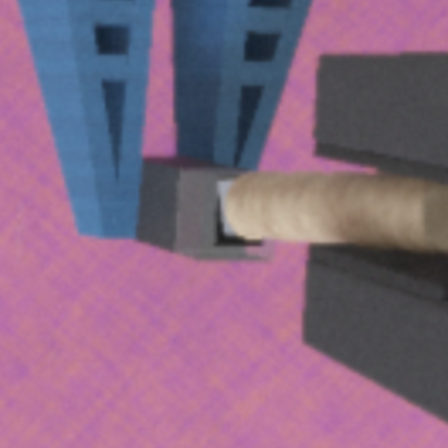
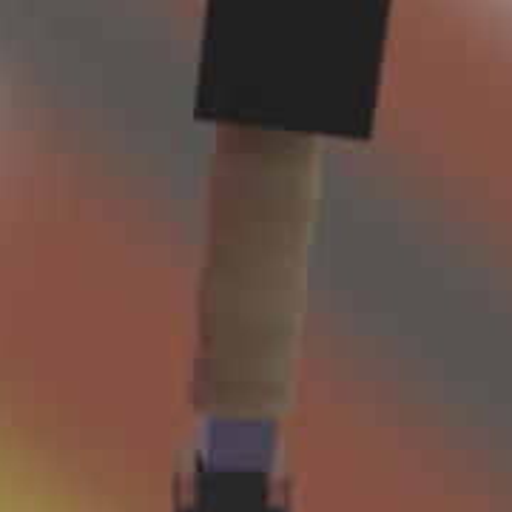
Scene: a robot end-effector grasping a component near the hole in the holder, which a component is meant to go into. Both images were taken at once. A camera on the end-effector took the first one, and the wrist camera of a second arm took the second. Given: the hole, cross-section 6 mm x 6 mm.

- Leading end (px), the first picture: [243, 203]
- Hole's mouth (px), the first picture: [240, 218]
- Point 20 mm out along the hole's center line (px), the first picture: [339, 243]
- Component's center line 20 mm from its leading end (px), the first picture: [327, 207]
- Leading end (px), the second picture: [233, 457]
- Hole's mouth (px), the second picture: [232, 458]
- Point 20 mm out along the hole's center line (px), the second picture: [233, 219]
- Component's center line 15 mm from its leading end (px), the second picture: [252, 283]
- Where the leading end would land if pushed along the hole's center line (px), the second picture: [233, 464]
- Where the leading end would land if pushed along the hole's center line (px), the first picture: [240, 203]
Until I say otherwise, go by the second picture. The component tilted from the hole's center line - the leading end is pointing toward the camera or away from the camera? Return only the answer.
Away
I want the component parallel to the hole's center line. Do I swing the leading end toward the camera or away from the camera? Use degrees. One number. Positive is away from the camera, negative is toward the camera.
-6
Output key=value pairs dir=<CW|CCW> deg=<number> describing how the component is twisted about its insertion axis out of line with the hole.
dir=CCW deg=9
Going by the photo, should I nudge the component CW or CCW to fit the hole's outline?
Nudge it 9° CW.
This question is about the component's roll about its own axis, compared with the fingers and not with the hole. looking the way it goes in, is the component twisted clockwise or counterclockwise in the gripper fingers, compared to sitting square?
counterclockwise
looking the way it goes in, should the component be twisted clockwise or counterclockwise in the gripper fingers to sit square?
clockwise
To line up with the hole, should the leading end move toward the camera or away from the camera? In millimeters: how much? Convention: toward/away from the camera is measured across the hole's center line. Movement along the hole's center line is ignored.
2 mm away
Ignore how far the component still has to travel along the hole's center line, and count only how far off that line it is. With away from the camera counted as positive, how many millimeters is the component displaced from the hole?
-2 mm
